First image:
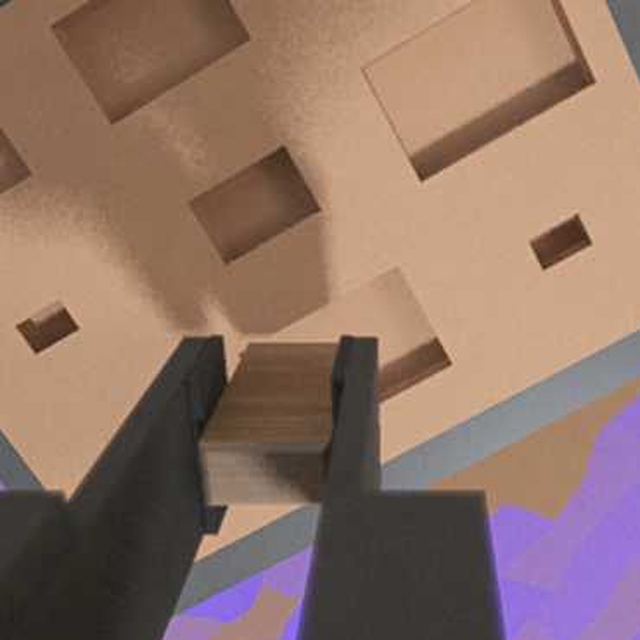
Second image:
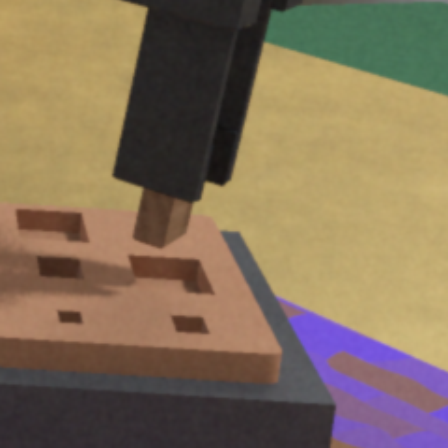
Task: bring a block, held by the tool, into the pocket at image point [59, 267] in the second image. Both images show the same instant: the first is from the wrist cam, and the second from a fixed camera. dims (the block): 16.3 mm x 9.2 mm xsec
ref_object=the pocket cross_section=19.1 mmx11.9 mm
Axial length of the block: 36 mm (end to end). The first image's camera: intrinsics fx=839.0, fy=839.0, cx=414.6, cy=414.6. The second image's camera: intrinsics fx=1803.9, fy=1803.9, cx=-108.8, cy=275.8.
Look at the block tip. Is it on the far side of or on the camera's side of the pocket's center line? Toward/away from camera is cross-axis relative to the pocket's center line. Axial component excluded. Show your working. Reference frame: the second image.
Leading end at (158, 238), pocket at (59, 267)
Gap along the axis ≈ 11.3 mm
Pushed straight in, it lands at (154, 278)
Its miss has a component of 2.1 px towards the camera
Scale that way ≈ 1.06 px/mm
Offset = 2.1 / 1.06 = 2.0 mm
Final answer: Camera's side
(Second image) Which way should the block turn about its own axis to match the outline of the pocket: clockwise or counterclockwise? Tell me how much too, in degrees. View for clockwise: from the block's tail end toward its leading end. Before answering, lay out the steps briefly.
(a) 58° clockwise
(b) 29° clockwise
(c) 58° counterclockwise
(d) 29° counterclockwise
Across its leading end, its midline runs from (146, 234) to (171, 242)
Matched to the pocket, that would run from (145, 236) to (172, 240)
So it's rolled about 29° clockwise
Final answer: d
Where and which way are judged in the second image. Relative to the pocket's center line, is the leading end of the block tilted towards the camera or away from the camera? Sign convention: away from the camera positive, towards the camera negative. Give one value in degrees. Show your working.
If it were straight, the block would be seen about 74° from end-on
It's seen about 71° from end-on
Its tail end leans 74 - 71 = 3° towards the camera, so its leading end points away from the camera
Final answer: 3
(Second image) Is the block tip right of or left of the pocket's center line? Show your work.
Leading end at (158, 238), pocket at (59, 267)
Gap along the axis ≈ 11.3 mm
Pushed straight in, it lands at (154, 278)
Its miss has a component of 95.3 px right
Scale that way ≈ 3.68 px/mm
Offset = 95.3 / 3.68 = 25.9 mm
Final answer: Right
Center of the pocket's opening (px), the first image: (254, 206)
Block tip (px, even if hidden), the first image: (301, 366)
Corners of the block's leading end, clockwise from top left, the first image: (256, 346), (344, 346), (346, 386), (259, 386)
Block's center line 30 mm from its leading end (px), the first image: (273, 453)
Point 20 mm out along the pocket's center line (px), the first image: (232, 217)
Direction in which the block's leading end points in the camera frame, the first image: [0.00, -0.43, 0.90]
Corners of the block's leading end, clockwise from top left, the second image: (136, 240), (156, 228), (181, 236), (160, 249)
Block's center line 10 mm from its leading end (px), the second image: (166, 204)
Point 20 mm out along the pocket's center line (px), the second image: (66, 197)
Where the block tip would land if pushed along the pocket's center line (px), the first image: (308, 349)
